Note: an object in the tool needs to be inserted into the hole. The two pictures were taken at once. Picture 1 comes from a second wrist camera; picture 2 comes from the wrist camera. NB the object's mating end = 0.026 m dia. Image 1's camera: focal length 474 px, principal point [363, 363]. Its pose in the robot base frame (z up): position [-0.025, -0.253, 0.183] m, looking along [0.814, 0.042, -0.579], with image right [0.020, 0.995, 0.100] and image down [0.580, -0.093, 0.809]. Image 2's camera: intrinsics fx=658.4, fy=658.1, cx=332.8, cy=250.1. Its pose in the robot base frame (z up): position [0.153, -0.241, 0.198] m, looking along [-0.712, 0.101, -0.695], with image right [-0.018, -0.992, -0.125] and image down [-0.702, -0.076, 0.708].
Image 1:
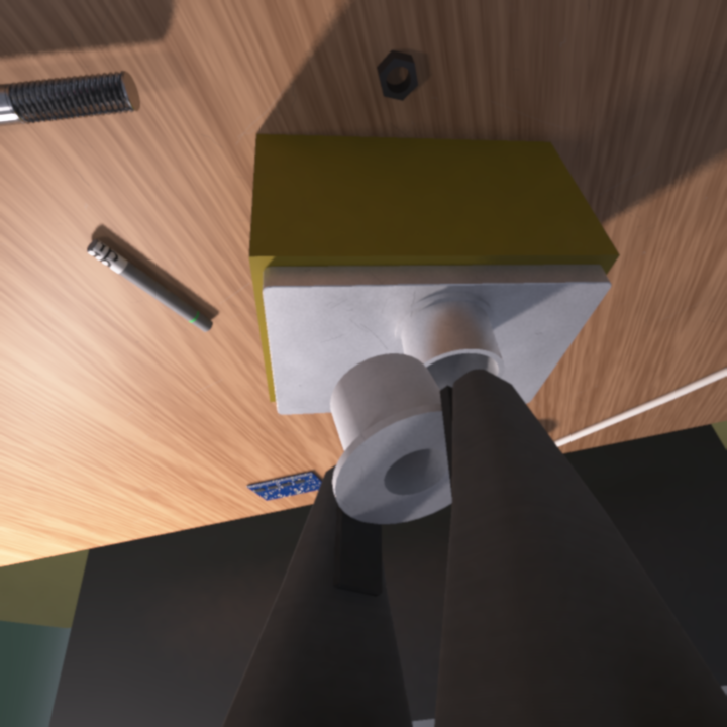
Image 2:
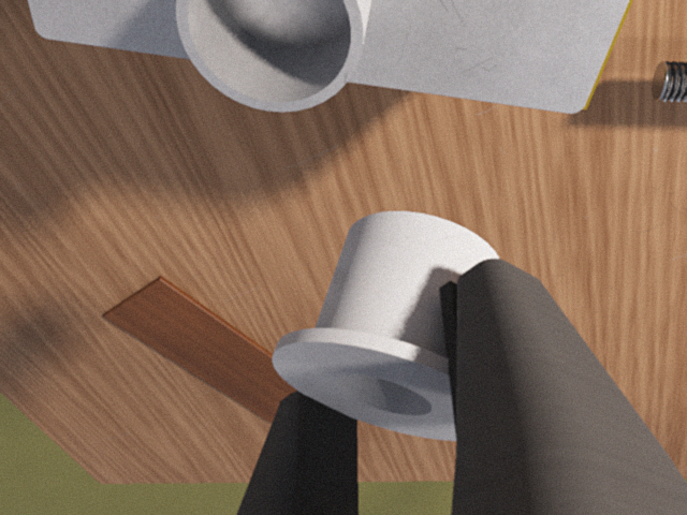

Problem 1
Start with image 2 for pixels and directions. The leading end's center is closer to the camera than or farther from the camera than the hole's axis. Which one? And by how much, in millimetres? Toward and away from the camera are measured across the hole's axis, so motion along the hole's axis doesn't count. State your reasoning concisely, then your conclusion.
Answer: Image 2: leading end at [422, 257], hole at [269, 31]
Image 1: leading end at [381, 395], hole at [457, 378]
Let g be the gap along the axis, d the offset away from image 2's camera, and s the offset to the right in image 2
s ≈ 31.3 mm
In image 2 it looks 22.4 mm out along the axis: 0.5 g + 0.83 d - 0.24 s = 22.4
In image 1 it looks -0.2 mm out along the axis: 0.85 g - 0.48 d - 0.22 s = -0.2
Solving: g = 21.1 mm, d = 23.4 mm
Final answer: farther, 23.4 mm
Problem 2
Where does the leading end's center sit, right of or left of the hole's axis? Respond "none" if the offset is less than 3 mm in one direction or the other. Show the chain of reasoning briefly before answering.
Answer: Leading end at [422, 257], hole at [269, 31]
Gap along the axis ≈ 20.9 mm
Pushed straight in, it lands at [425, 177]
Its miss has a component of 179.6 px right
Scale that way ≈ 5.74 px/mm
Offset = 179.6 / 5.74 = 31.3 mm
Final answer: right
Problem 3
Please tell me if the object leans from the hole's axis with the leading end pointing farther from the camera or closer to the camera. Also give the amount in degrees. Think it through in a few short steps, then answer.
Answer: Leading end at [422, 257]
20 mm back along its center line: [391, 368]
If it were straight, that would be at [417, 357]
The difference has a component of 22.1 px farther from the camera
At about 4.05 px/mm, that's 22.1 / 4.05 = 5.5 mm
Its back end leans asin(5.5 / 20) = 16° that way, so its leading end points closer to the camera
Final answer: closer, 16°
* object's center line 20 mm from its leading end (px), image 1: [409, 456]
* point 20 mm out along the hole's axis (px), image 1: [471, 433]
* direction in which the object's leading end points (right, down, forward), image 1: [-0.27, -0.61, 0.75]
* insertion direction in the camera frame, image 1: [-0.10, -0.81, 0.58]
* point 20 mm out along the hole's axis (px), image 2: [241, 99]
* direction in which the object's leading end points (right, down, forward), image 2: [0.30, -0.83, 0.47]
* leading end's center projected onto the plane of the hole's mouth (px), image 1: [372, 330]
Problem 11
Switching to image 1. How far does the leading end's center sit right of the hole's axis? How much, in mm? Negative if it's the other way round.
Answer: -21.5
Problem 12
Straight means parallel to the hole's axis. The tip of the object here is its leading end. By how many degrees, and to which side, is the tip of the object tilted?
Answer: 13° to the left
